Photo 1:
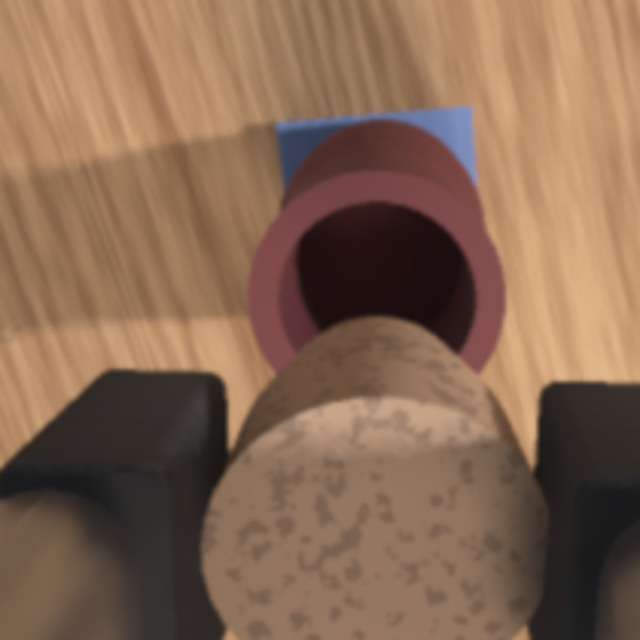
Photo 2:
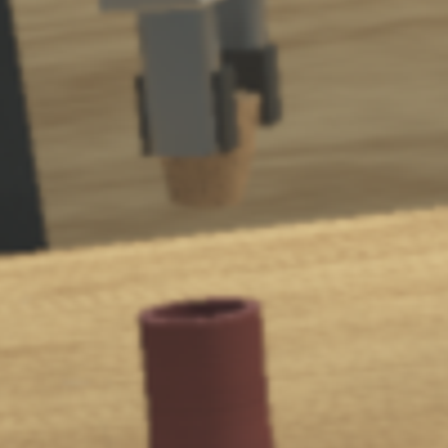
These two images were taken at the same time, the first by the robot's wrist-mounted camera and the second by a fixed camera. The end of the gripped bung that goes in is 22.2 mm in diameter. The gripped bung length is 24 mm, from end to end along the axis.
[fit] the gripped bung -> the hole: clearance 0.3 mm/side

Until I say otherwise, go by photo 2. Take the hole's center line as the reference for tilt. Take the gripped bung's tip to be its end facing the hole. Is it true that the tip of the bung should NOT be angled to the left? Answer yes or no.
yes
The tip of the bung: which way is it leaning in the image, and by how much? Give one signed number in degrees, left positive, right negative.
6°
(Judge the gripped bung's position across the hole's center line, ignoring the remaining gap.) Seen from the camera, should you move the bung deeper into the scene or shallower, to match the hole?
Deeper
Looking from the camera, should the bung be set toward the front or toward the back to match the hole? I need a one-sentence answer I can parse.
It should be set toward the back.
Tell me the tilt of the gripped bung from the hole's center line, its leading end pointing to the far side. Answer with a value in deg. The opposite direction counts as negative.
+1
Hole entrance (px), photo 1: (377, 301)
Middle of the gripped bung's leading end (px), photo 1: (375, 405)
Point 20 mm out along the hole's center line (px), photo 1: (374, 348)
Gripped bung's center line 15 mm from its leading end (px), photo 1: (377, 488)
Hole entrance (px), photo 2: (199, 309)
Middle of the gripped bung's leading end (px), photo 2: (205, 201)
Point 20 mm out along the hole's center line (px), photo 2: (191, 225)
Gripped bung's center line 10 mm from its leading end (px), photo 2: (206, 158)
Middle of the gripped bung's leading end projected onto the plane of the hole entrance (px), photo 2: (214, 308)
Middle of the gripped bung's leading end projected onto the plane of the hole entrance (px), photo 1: (379, 333)
